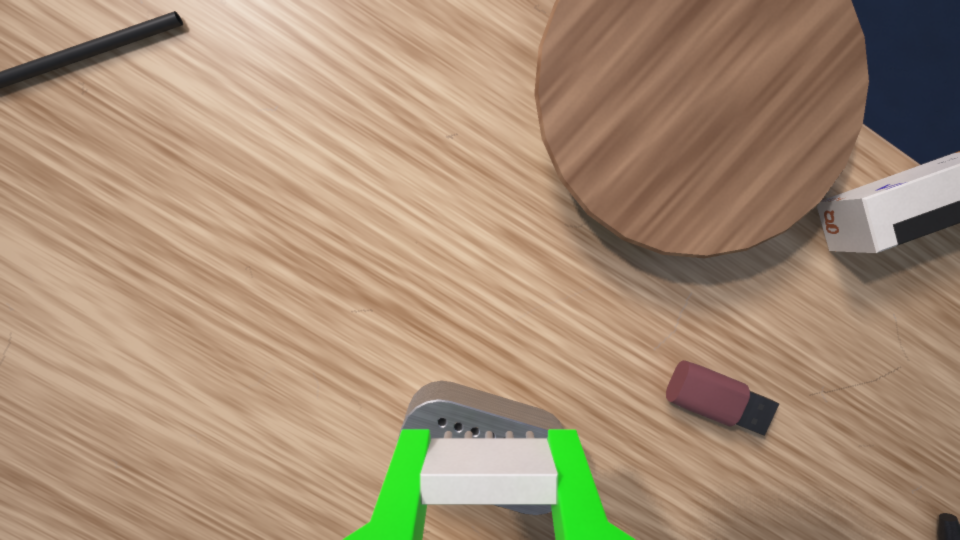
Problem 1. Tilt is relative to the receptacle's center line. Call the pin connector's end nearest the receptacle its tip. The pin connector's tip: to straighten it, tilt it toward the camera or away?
Toward, by 2.3°.
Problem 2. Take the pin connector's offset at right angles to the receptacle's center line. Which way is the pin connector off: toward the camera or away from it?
Toward the camera, 8.6 mm.
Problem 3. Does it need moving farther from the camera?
Yes.
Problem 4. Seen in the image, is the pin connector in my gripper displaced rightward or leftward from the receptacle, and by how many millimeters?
Rightward, 3.9 mm
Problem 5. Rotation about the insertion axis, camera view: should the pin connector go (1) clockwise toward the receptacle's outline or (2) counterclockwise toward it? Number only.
1
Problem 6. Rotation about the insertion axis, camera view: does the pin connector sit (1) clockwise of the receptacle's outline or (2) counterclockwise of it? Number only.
2
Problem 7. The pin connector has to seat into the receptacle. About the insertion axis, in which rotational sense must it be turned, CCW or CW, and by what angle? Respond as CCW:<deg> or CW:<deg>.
CW:17.9
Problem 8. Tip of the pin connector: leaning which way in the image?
Right
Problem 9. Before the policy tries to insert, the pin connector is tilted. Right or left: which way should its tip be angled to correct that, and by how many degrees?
Left, 2.6 degrees
